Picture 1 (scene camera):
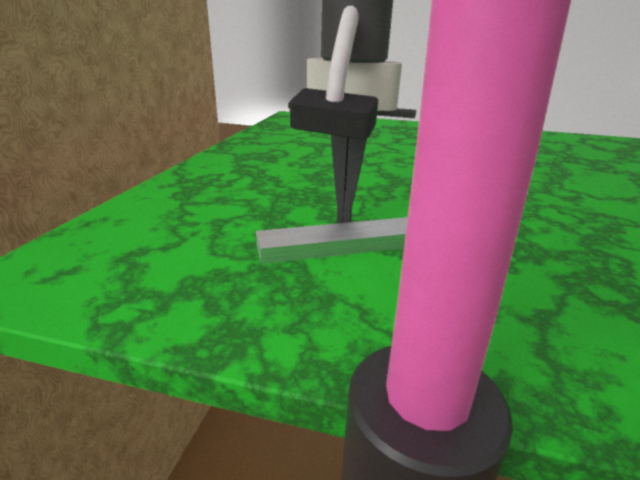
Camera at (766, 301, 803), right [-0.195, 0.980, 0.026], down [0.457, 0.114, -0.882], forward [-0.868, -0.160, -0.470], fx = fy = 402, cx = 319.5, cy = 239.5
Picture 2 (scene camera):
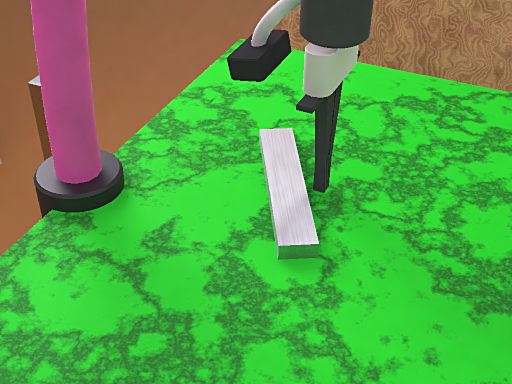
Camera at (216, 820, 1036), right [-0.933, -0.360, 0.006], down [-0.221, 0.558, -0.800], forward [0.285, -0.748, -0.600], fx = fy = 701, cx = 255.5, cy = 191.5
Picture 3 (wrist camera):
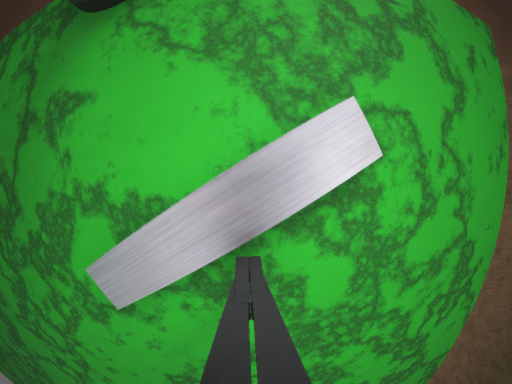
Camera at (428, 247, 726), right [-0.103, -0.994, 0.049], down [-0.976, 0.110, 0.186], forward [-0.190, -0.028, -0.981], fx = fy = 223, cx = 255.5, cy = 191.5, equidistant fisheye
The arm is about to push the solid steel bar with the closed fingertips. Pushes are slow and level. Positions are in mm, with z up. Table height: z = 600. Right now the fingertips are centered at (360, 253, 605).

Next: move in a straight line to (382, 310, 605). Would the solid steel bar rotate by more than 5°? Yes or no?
Yes

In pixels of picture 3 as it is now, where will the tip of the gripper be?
(152, 239)

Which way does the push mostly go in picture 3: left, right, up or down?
left

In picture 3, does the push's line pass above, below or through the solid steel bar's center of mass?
Below it
